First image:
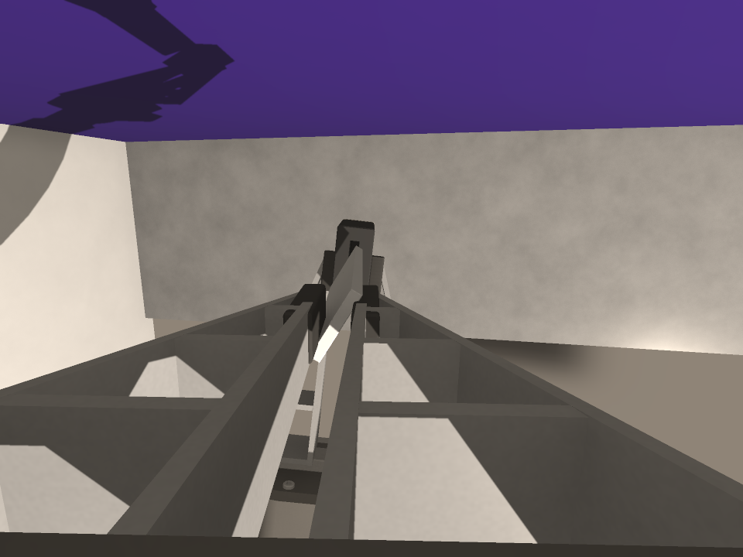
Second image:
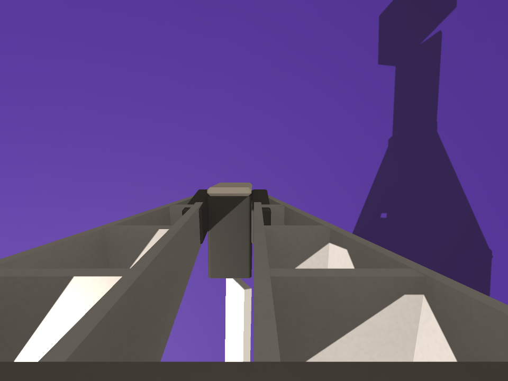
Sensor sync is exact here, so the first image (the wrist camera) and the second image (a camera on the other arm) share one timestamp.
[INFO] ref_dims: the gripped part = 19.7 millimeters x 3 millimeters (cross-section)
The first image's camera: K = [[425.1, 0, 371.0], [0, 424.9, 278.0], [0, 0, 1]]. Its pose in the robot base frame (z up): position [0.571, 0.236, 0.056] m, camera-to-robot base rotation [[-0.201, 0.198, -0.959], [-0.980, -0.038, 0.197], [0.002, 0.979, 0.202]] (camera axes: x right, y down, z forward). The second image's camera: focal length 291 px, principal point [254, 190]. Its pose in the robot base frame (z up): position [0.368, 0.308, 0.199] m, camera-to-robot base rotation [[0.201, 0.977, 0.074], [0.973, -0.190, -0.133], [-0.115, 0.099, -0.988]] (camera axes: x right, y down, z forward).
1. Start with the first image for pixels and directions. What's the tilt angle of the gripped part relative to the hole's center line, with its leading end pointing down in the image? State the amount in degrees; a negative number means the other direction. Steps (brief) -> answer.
Leading end at [346, 268]
50 mm back along its center line: [339, 303]
If it were straight, that would be at [336, 303]
The difference has a component of 0.1 px up in the image
At about 3.41 px/mm, that's 0.1 / 3.41 = 0.0 mm
Its rear end leans asin(0.0 / 50) = 0° that way
Answer: 0
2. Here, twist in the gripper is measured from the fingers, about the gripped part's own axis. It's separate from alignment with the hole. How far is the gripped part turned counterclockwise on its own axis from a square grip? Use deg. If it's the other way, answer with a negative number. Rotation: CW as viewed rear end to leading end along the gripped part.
-31
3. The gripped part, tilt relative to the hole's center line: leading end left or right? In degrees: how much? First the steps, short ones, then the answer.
Leading end at [346, 268]
50 mm back along its center line: [339, 303]
If it were straight, that would be at [336, 303]
The difference has a component of 3.6 px right
At about 3.55 px/mm, that's 3.6 / 3.55 = 1.0 mm
Its rear end leans asin(1.0 / 50) = 1° that way, so its leading end points left
Answer: Left, 1°
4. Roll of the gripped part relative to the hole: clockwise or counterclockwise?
Clockwise
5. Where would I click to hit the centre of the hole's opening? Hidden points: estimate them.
[352, 265]
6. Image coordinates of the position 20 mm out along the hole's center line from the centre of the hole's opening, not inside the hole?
[349, 276]
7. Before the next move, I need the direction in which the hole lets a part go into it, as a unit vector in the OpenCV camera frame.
[0.00, -0.22, 0.98]
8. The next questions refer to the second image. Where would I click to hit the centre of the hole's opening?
[232, 263]
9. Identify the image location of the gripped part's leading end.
[238, 279]
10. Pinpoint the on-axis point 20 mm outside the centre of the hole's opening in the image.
[233, 311]
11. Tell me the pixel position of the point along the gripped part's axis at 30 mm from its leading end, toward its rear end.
[236, 349]
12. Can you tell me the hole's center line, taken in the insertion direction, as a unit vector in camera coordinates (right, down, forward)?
[0.00, -1.00, -0.08]
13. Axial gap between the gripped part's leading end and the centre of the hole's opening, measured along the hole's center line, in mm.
6.5 mm
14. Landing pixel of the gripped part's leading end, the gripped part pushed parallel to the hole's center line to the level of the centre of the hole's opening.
[237, 263]
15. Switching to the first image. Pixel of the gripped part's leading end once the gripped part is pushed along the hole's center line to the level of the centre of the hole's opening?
[347, 265]
